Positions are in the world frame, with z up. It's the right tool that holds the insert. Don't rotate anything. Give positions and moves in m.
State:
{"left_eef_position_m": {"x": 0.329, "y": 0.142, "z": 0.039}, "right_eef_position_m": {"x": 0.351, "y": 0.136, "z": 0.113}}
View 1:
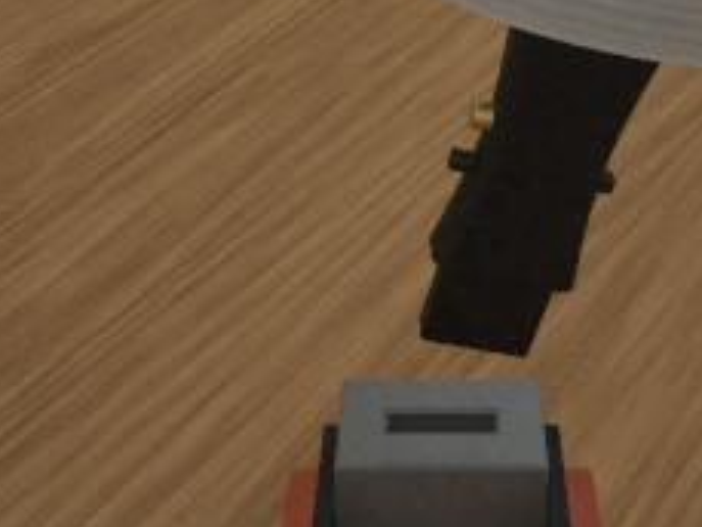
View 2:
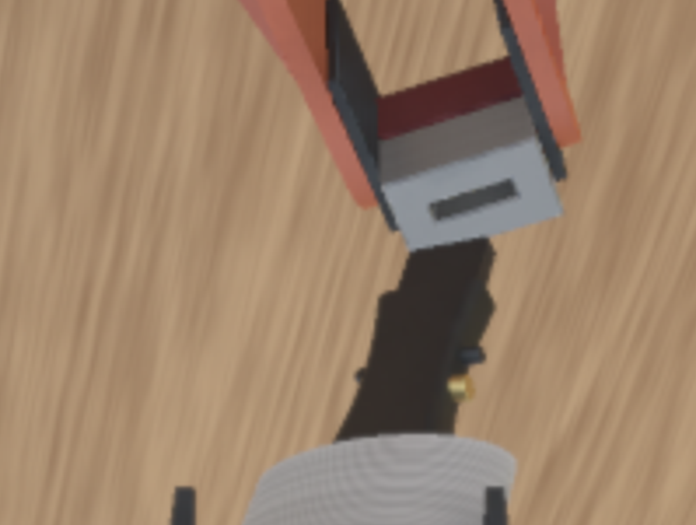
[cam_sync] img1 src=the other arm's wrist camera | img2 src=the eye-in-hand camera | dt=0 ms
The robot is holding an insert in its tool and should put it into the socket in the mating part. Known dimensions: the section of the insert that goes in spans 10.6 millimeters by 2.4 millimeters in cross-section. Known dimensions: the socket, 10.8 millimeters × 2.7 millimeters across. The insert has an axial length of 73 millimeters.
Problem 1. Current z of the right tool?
0.113
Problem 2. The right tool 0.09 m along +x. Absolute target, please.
{"x": 0.441, "y": 0.136, "z": 0.113}
